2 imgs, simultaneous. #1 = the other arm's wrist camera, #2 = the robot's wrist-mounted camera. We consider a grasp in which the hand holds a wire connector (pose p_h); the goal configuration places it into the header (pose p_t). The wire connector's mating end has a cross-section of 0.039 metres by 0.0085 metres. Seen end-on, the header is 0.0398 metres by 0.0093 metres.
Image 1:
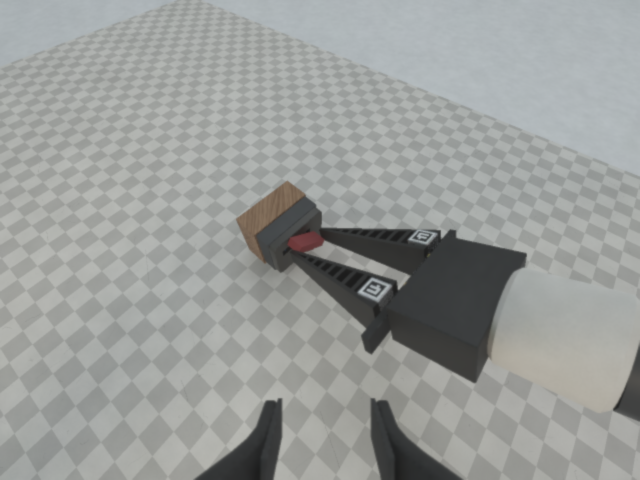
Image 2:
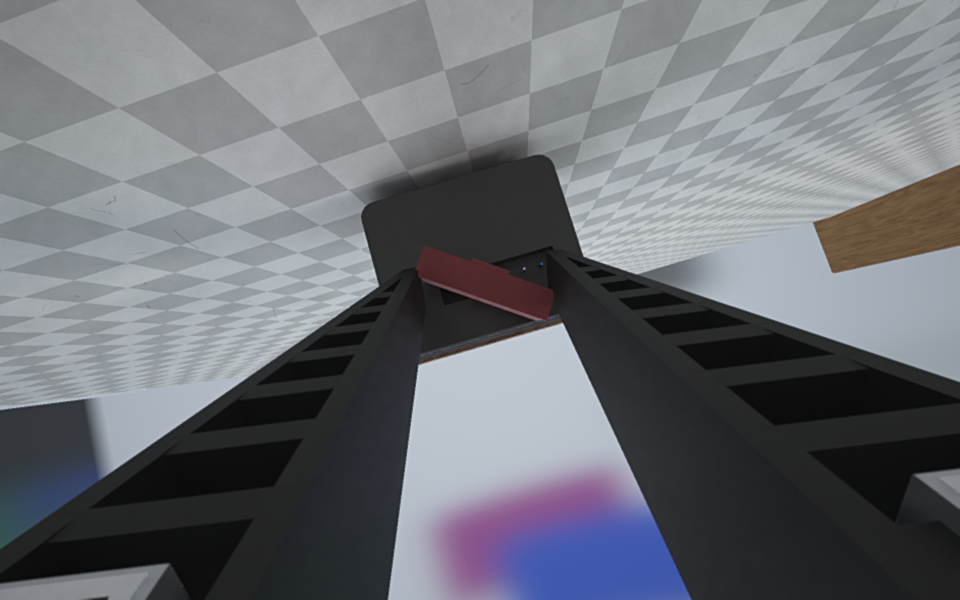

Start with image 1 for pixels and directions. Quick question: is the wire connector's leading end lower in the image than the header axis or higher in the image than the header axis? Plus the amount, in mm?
6.4 mm higher
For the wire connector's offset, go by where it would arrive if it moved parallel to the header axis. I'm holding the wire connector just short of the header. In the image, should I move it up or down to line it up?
down
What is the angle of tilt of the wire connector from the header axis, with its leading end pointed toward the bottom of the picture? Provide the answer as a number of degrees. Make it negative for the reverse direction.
0.9
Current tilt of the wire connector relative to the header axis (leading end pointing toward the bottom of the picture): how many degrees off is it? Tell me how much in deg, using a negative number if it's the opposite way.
0.9
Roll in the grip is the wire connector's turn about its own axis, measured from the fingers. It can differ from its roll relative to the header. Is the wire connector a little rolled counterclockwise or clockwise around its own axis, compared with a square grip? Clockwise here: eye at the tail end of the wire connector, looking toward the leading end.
clockwise
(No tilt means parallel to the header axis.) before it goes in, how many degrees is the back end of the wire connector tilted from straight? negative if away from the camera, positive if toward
+2.6°
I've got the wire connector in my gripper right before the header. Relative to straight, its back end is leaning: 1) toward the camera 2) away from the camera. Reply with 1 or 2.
1
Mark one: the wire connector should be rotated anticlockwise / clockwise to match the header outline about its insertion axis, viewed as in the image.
anticlockwise
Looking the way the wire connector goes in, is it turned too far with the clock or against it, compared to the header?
With it
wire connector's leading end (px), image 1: (301, 237)
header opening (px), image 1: (296, 241)
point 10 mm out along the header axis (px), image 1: (303, 247)
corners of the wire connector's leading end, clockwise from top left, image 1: (290, 237), (313, 230), (310, 237), (287, 244)
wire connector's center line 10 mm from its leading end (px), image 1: (307, 242)
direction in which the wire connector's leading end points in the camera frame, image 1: [-0.73, -0.56, 0.39]
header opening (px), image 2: (498, 275)
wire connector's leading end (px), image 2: (484, 288)
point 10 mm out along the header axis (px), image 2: (499, 269)
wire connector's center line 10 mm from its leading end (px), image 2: (484, 285)
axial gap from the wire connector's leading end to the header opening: 0.9 mm
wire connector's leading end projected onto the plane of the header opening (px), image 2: (484, 289)
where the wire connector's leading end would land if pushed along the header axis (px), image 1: (300, 236)
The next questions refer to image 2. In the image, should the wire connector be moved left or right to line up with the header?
Right
